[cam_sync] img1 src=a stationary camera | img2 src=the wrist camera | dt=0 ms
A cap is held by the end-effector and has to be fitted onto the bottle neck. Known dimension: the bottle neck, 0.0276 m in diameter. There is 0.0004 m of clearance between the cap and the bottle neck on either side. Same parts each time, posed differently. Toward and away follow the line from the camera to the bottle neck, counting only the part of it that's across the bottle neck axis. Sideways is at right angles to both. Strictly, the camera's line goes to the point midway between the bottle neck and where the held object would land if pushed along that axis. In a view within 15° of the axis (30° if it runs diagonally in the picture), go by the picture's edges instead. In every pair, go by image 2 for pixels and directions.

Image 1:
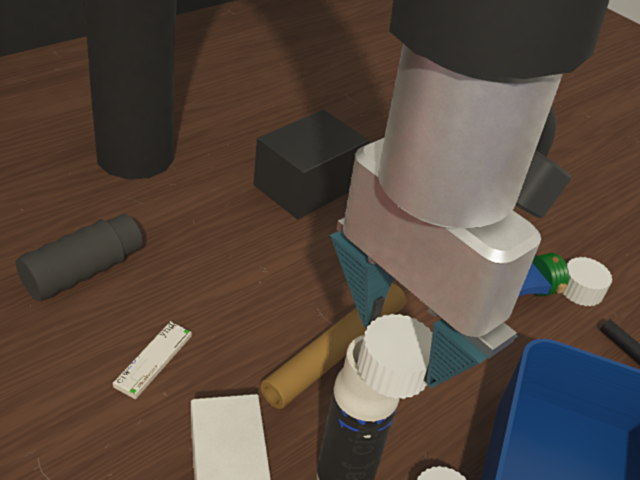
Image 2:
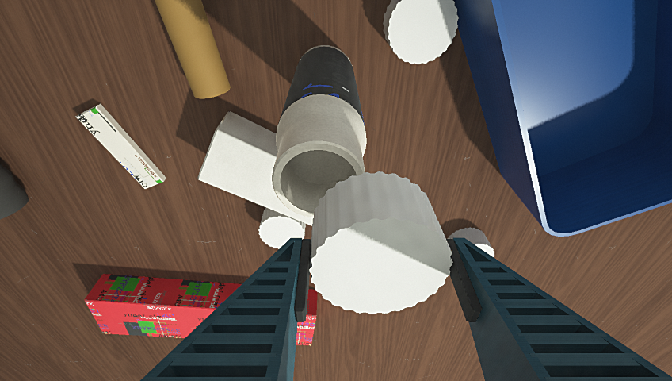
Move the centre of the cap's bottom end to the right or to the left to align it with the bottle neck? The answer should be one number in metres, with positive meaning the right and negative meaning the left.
-0.0144
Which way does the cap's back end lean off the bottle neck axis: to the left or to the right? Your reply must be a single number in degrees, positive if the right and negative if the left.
+1
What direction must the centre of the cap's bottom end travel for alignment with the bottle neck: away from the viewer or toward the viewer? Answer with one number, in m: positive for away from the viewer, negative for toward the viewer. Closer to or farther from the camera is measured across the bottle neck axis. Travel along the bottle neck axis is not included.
-0.0066
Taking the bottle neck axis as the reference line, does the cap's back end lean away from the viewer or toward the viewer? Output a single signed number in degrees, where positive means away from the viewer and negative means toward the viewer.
-1
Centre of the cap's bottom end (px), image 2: [372, 222]
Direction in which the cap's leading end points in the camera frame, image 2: [-0.02, -0.58, 0.82]

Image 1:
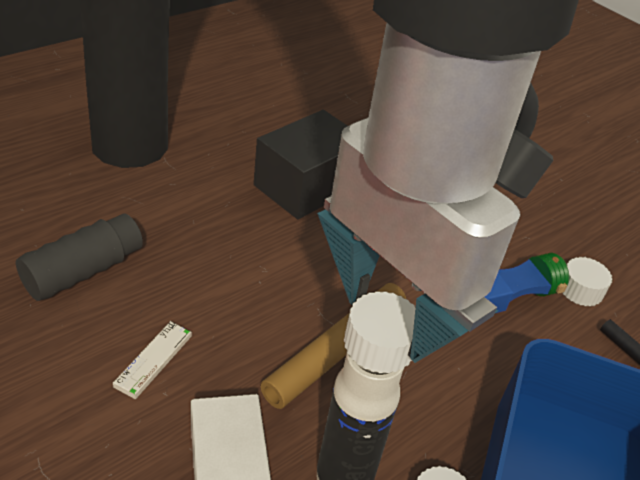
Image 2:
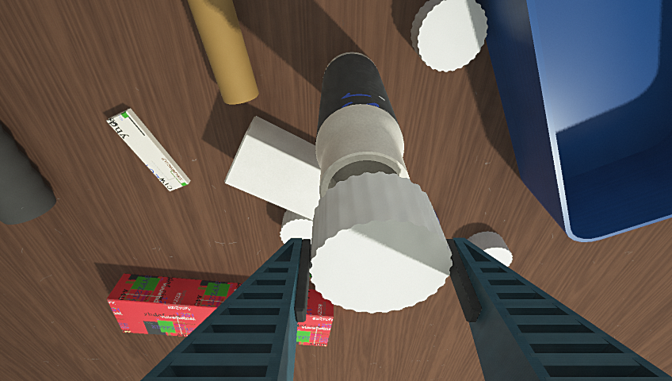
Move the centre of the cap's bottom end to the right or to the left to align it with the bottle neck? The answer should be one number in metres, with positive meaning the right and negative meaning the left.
-0.0010
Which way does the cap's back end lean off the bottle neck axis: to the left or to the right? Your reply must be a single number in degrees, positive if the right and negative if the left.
+1
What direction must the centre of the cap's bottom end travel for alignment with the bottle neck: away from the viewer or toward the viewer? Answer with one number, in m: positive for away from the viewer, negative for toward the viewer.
-0.0019
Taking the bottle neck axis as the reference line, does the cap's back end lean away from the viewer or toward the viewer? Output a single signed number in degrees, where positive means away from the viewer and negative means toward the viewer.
0
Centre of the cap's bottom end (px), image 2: [372, 221]
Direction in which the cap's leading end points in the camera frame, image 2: [-0.01, -0.60, 0.80]

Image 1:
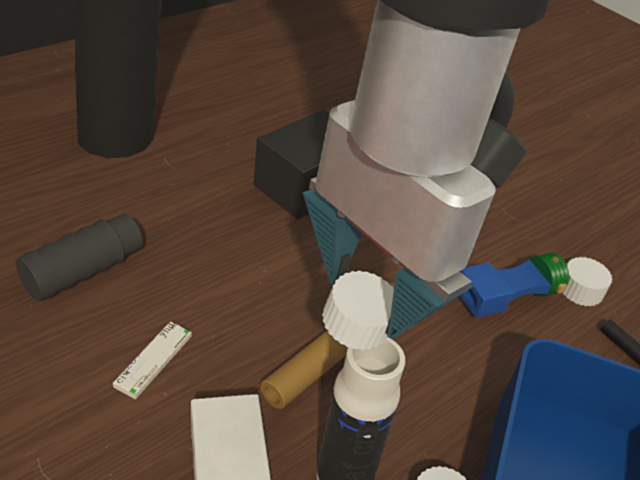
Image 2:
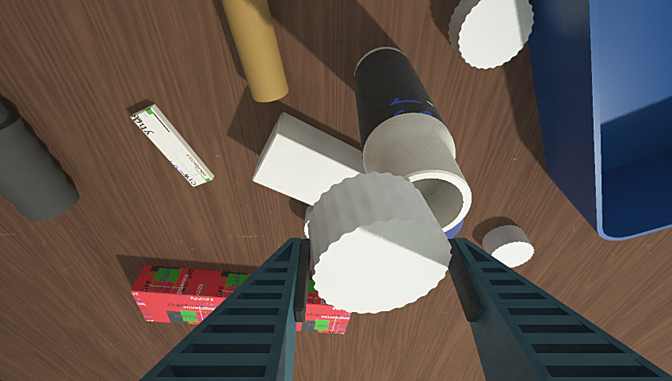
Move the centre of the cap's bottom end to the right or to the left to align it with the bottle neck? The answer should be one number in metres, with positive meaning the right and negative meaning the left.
+0.0165
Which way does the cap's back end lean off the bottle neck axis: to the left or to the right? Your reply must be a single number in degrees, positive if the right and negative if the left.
+9
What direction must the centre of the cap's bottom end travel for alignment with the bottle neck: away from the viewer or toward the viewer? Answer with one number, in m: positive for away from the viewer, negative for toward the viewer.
+0.0061
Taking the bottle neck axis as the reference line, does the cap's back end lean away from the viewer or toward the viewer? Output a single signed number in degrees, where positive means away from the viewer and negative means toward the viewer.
-1
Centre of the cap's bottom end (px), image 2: [367, 221]
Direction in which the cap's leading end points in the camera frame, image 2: [-0.14, -0.59, 0.80]

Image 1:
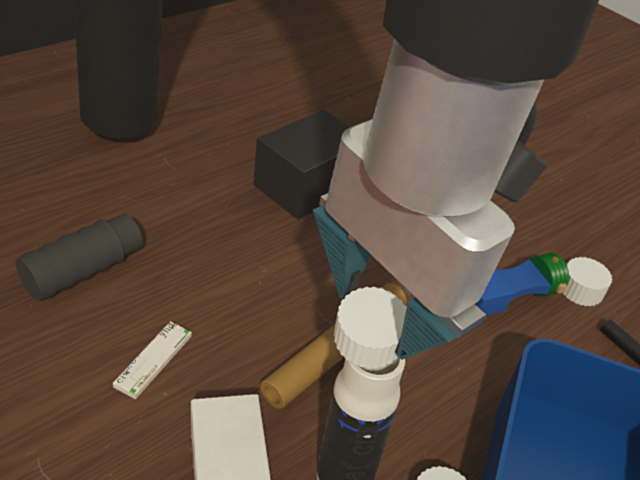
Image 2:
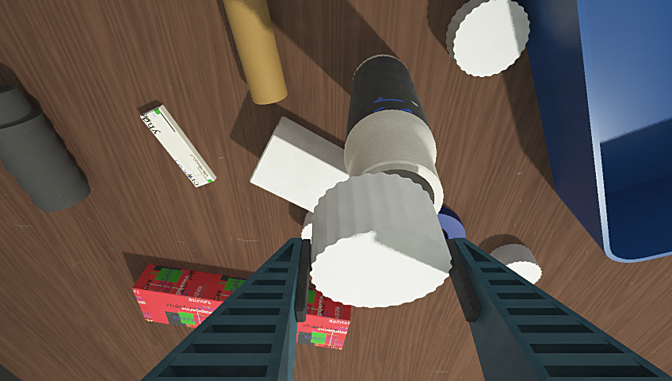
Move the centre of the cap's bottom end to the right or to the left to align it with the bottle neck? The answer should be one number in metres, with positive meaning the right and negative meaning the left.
+0.0065
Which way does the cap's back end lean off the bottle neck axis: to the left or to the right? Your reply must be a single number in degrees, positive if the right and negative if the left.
+5
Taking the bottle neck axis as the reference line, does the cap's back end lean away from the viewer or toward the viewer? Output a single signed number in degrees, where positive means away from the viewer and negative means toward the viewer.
+8
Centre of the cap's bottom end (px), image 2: [372, 218]
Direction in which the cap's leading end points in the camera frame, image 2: [-0.02, -0.68, 0.73]

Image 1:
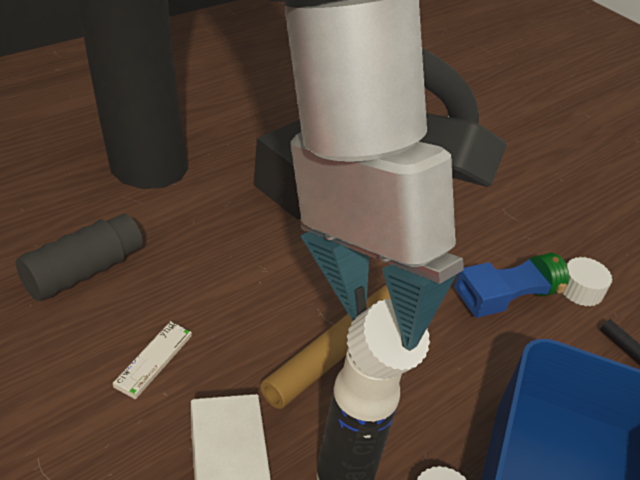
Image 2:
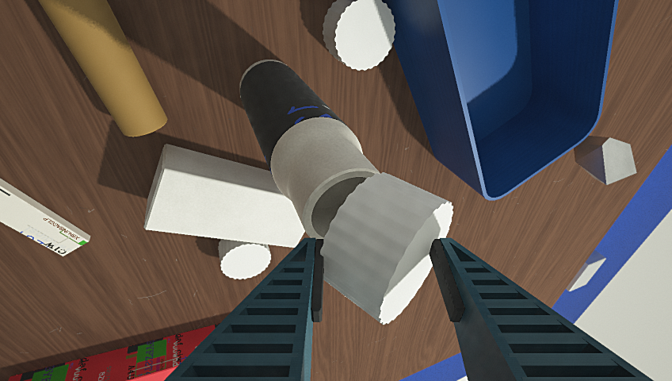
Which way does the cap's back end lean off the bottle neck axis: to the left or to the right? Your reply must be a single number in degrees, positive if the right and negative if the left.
+24
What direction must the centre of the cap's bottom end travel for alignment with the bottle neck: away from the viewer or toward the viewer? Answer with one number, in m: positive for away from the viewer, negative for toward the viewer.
0.0000
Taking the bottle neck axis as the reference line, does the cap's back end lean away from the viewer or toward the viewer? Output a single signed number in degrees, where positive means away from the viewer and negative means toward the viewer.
+13
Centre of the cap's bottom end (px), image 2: [361, 229]
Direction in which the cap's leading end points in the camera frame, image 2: [-0.75, -0.41, 0.52]

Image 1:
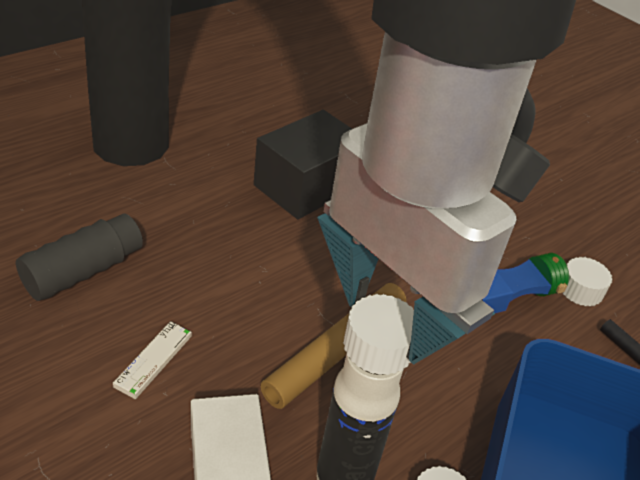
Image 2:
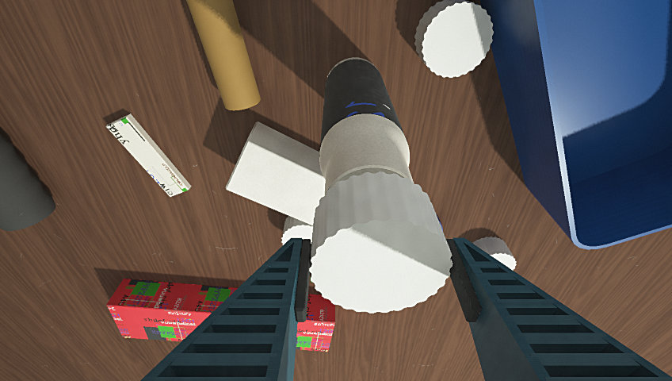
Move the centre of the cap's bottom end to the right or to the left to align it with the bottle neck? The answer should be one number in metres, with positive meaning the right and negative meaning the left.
0.0000
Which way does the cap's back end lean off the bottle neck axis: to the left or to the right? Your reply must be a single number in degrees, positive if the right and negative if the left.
0
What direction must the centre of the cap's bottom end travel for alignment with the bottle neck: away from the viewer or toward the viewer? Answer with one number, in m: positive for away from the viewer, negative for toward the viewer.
0.0000
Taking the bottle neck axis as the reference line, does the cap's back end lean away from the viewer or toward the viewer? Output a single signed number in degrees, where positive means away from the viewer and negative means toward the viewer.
0
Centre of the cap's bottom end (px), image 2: [373, 221]
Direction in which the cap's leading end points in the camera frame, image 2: [0.00, -0.59, 0.81]
